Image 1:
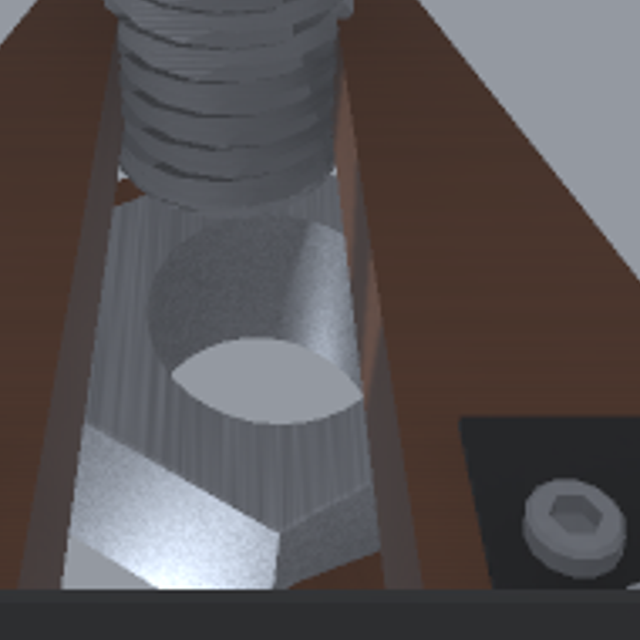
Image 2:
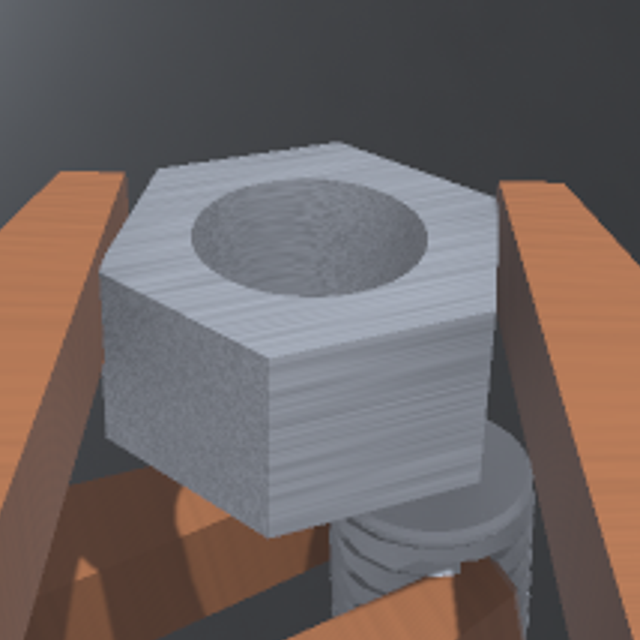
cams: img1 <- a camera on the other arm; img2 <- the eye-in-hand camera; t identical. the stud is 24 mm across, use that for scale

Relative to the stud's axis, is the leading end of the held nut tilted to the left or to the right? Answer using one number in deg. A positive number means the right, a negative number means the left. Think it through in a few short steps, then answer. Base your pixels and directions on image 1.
Leading end at [273, 310]
20 mm back along its center line: [262, 433]
If it were straight, that would be at [270, 440]
The difference has a component of 8.3 px to the left
At about 9.54 px/mm, that's 8.3 / 9.54 = 0.9 mm
Its rear end leans asin(0.9 / 20) = 3° that way, so its leading end points to the right
Answer: 3

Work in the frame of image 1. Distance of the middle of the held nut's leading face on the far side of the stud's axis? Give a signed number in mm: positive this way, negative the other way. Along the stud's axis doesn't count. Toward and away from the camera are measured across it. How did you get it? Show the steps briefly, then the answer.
Image 1: leading end at [273, 310], stud at [228, 137]
Image 2: leading end at [306, 394], stud at [430, 464]
Let g be the gap along the axis, d the offset away from image 1's camera, and s the offset to the right in image 1
s ≈ 4.6 mm
In image 1 it looks 16.5 mm out along the axis: 0.73 g - 0.68 d + 0.02 s = 16.5
In image 2 it looks 6.8 mm out along the axis: 0.78 g + 0.29 d + 0.56 s = 6.8
Solving: g = 10.3 mm, d = -13.1 mm
Answer: -13.1

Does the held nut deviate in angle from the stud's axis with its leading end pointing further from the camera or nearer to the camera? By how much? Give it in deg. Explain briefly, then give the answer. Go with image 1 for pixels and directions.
Leading end at [273, 310]
20 mm back along its center line: [262, 433]
If it were straight, that would be at [270, 440]
The difference has a component of 6.4 px further from the camera
At about 8.38 px/mm, that's 6.4 / 8.38 = 0.8 mm
Its rear end leans asin(0.8 / 20) = 2° that way, so its leading end points nearer to the camera
Answer: 2 degrees nearer
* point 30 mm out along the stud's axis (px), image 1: [229, 336]
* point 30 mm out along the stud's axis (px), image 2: [432, 229]
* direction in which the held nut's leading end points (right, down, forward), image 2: [-0.02, 0.91, 0.41]
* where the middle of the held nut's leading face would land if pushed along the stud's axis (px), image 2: [309, 471]
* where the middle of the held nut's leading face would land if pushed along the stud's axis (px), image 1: [275, 235]

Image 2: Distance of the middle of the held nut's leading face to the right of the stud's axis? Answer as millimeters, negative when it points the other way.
-13.8

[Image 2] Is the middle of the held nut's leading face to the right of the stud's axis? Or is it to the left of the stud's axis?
left

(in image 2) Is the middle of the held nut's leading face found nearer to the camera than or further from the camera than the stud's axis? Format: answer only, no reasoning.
nearer

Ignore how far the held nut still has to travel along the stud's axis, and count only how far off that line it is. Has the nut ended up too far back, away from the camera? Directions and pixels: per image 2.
No
